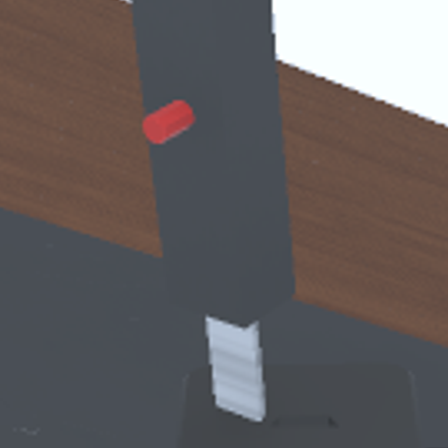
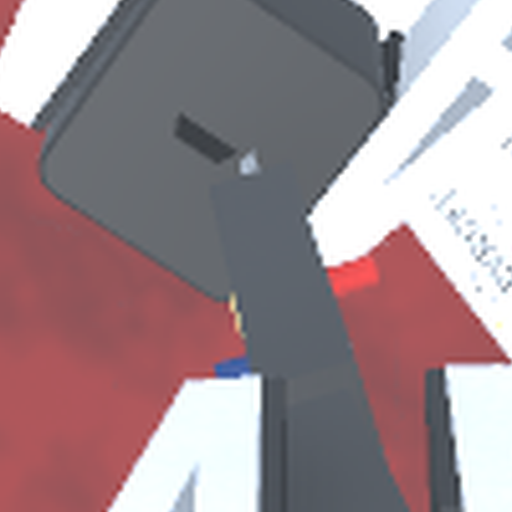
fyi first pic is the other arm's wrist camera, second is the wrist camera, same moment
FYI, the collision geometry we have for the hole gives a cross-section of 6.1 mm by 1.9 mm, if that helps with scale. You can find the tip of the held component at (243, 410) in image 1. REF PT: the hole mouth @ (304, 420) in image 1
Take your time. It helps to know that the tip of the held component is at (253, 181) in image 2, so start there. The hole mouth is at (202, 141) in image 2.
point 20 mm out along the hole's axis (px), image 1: (301, 209)
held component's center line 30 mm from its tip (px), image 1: (210, 93)
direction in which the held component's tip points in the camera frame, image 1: [0.07, 0.83, 0.56]
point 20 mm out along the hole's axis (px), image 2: (194, 218)
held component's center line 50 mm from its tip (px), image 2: (312, 393)
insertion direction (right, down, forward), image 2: [-0.02, -0.38, 0.92]
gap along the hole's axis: 1.0 mm
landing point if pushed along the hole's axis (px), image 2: (253, 177)
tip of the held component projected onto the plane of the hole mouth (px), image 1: (243, 420)

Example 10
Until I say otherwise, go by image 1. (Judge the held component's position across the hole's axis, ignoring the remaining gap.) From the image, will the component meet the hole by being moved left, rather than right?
No

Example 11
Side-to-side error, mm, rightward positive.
-5.3 mm

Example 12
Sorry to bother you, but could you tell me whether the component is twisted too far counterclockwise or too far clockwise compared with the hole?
Clockwise

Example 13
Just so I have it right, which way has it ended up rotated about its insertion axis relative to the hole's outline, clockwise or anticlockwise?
Clockwise

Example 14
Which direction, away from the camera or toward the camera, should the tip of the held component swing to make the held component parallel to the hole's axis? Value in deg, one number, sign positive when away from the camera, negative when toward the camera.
-4.2

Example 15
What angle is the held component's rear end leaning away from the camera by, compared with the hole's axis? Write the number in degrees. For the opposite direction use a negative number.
-4.2

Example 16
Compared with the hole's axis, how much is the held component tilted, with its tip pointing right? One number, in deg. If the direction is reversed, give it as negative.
+3.6
